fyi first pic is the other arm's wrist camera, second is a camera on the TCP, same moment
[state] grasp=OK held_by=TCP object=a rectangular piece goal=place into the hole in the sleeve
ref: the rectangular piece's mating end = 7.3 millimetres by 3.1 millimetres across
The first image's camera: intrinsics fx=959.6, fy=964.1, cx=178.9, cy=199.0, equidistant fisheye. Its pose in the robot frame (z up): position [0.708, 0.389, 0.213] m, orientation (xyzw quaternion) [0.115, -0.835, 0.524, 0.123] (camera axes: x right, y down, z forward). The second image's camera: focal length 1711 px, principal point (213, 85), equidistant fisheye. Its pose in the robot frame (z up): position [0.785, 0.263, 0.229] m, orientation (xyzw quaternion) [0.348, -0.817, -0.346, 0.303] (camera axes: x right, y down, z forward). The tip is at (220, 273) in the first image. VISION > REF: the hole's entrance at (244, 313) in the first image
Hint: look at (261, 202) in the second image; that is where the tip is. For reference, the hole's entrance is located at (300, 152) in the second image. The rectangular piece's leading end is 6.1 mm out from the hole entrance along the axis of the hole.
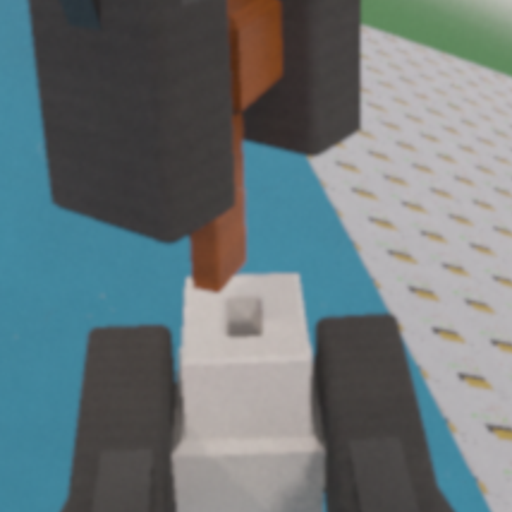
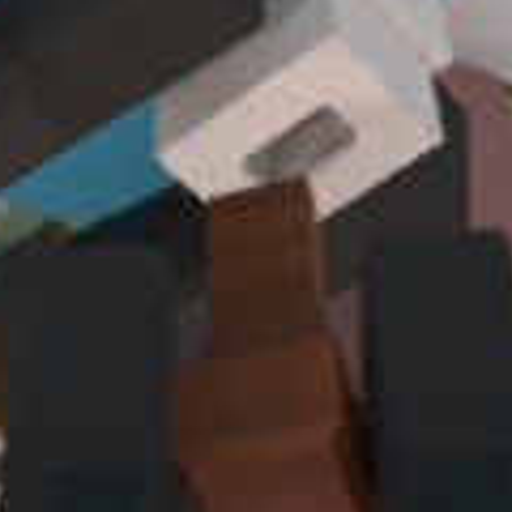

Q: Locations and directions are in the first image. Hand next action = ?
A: Twist the rectangular piece 24° counterclockwise, as seen from its back end. Shift the rectangular piece 2 mm right and 2 mm away from the camera. Then slide it straight in.
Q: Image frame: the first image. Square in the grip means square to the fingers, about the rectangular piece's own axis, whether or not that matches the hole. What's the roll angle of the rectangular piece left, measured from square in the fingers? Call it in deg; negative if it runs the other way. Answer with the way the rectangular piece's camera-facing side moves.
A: -14
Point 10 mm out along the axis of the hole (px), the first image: (241, 227)
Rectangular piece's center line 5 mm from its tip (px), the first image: (218, 228)
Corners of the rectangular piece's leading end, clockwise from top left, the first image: (220, 254), (248, 258), (219, 293), (190, 288)
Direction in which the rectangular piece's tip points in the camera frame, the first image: [0.06, 0.90, 0.43]
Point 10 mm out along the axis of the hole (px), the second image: (308, 242)
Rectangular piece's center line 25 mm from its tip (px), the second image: (276, 475)
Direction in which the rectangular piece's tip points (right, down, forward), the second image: [-0.01, -0.58, 0.81]
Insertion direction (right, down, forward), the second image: [-0.02, -0.58, 0.81]
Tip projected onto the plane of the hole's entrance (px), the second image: (258, 148)
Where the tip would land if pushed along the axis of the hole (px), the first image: (222, 325)
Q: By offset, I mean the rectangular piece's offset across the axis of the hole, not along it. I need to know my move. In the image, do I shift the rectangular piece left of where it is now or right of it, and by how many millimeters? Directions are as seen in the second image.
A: Right of it, 3 mm
